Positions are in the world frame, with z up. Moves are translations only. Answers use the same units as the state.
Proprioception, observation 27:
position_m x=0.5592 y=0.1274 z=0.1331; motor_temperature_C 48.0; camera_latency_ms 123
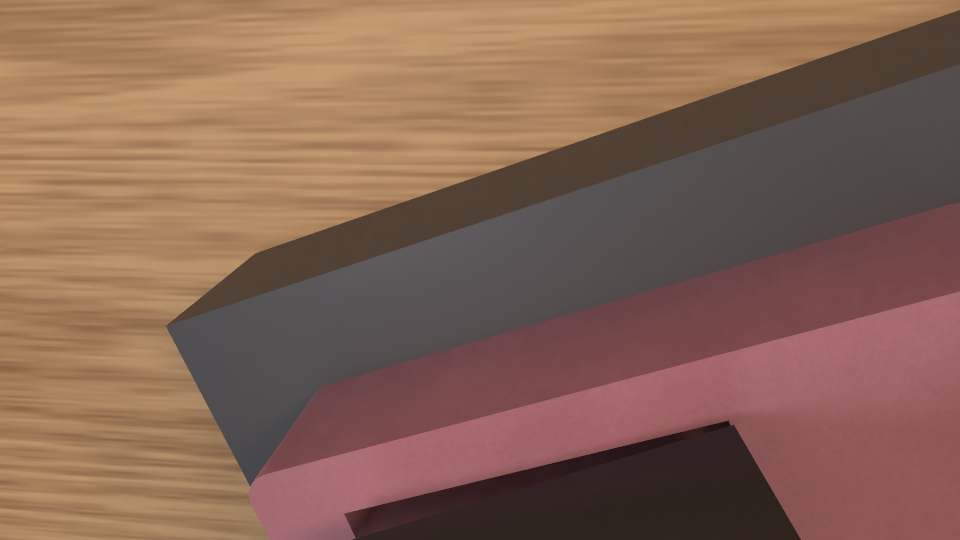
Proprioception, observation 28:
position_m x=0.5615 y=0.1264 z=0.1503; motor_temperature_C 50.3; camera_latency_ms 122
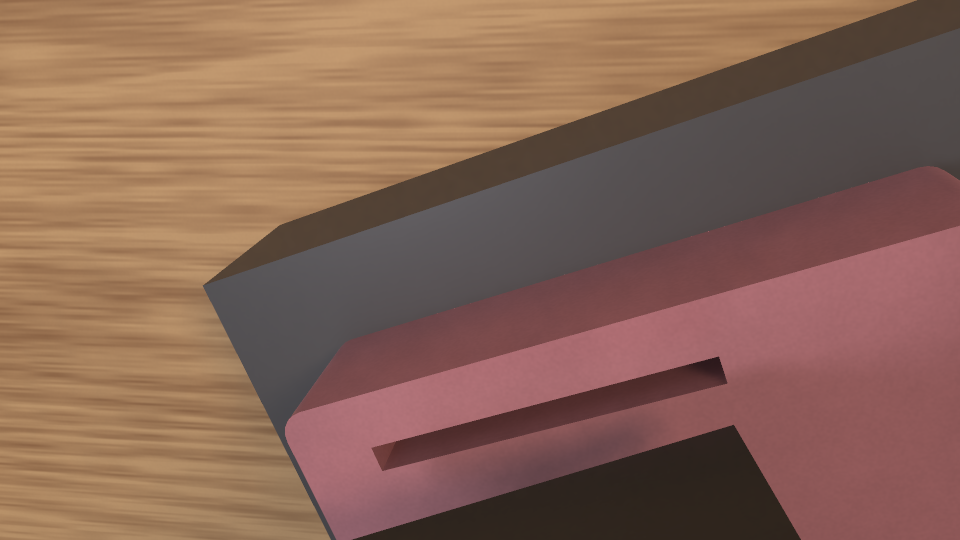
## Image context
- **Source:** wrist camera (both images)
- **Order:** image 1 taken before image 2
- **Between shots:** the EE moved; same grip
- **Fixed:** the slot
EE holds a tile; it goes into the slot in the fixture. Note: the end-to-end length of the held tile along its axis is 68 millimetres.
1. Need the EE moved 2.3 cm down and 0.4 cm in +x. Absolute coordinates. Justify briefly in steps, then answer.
Now at x=0.5615 y=0.1264 z=0.1503
Move by x=0.0040 y=0.0000 z=-0.0230
x: 0.5615 + 0.0040 = 0.5655
y: 0.1264 + 0.0000 = 0.1264
z: 0.1503 - 0.0230 = 0.1273
Answer: x=0.5655 y=0.1264 z=0.1273
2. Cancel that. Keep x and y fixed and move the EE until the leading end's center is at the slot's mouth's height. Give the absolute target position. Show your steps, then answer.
Now at x=0.5615 y=0.1264 z=0.1503
Move by x=0.0000 y=0.0000 z=-0.0255
x: 0.5615 + 0.0000 = 0.5615
y: 0.1264 + 0.0000 = 0.1264
z: 0.1503 - 0.0255 = 0.1248
Answer: x=0.5615 y=0.1264 z=0.1248
